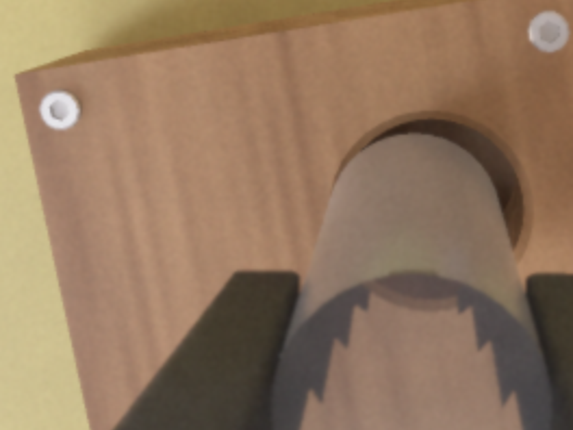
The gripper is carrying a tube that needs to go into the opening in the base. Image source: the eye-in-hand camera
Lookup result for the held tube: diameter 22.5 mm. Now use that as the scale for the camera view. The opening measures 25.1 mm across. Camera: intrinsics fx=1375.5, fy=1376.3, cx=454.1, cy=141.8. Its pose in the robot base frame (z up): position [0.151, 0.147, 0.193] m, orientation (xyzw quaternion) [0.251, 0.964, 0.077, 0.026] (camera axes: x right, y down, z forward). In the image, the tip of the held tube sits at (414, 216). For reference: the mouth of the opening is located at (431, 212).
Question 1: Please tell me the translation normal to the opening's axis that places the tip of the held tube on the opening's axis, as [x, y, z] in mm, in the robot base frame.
[-1.8, 1.2, 0.0]

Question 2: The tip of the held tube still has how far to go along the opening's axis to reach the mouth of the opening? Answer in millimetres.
Hard to tell when looking along the axis: roughly 0 to 19 mm. A look from the side would settle it.

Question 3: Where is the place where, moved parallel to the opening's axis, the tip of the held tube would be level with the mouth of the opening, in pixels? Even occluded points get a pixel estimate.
(415, 210)

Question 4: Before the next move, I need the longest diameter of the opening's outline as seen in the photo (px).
186

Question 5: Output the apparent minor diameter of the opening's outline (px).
181

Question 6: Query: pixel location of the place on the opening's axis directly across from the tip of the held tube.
(430, 218)

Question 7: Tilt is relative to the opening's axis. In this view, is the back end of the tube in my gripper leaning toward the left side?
No

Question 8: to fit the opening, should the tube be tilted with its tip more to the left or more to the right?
right

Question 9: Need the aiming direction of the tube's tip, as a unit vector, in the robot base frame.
[0.03, -0.02, -1.00]

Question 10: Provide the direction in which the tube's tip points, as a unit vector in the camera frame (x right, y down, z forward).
[-0.03, -0.16, 0.99]

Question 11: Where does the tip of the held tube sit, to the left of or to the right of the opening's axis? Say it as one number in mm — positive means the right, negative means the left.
-2.1

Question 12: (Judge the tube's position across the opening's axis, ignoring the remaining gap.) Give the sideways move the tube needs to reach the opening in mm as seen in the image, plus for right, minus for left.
+2.1 mm

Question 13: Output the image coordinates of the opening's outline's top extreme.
(430, 120)

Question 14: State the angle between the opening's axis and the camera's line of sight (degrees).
12

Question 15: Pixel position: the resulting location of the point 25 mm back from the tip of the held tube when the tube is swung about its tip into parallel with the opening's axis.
(405, 264)

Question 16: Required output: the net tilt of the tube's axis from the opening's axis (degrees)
2
